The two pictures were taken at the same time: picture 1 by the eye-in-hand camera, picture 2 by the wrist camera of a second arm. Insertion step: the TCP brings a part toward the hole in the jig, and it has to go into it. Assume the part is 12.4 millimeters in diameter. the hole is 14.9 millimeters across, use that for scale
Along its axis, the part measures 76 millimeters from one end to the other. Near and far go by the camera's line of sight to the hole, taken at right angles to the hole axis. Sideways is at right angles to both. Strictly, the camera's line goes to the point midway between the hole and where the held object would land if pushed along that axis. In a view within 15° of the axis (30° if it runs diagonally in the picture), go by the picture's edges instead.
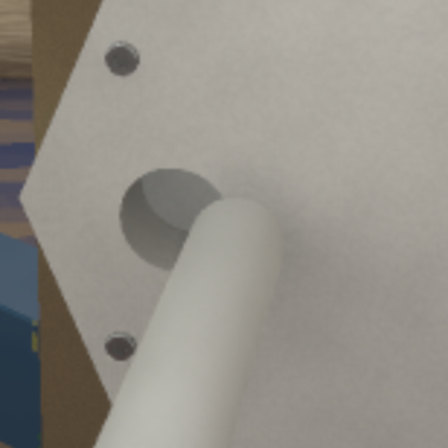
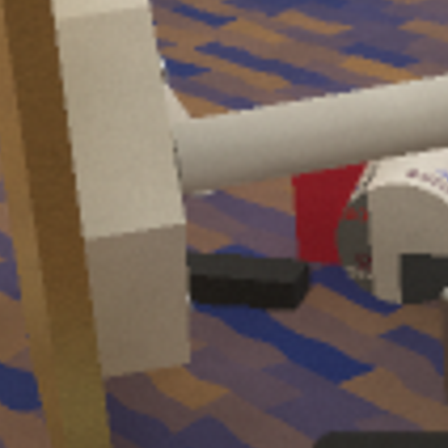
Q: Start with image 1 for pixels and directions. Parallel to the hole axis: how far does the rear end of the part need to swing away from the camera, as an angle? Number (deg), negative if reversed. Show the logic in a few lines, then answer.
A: If it were straight, the part would be seen about 26° from end-on
It's seen about 25° from end-on
Its rear end leans 26 - 25 = 1° nearer to the camera, so its leading end points further from the camera
Answer: +1
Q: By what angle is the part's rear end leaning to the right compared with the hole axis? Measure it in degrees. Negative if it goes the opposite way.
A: 0
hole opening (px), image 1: [175, 221]
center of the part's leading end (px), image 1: [237, 242]
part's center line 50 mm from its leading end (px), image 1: [164, 444]
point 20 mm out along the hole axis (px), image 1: [143, 286]
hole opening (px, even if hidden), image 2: [162, 179]
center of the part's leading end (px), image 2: [173, 159]
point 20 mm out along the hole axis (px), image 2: [280, 159]
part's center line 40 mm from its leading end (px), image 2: [401, 119]
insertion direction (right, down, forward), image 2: [-0.98, 0.16, -0.09]
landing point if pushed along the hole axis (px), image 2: [153, 163]
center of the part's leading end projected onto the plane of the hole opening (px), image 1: [241, 231]
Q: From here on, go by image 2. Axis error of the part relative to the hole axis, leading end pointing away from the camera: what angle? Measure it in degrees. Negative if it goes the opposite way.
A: 0
